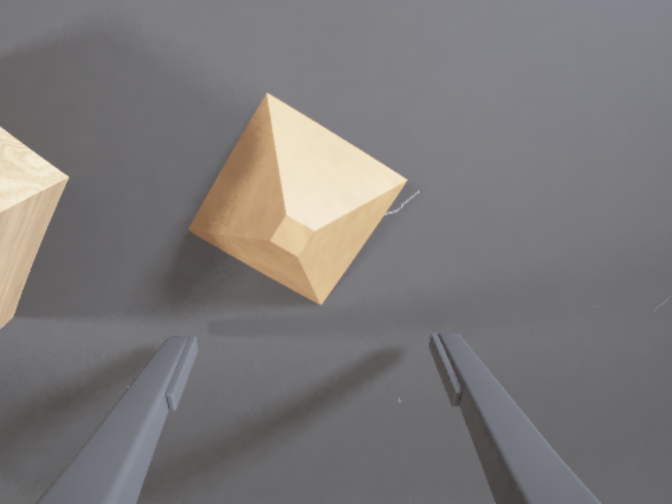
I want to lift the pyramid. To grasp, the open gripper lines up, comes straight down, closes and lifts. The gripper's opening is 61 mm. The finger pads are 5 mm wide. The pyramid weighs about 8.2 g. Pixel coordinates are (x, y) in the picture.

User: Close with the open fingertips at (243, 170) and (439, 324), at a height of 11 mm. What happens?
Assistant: It slips out of the fingers as they lift.
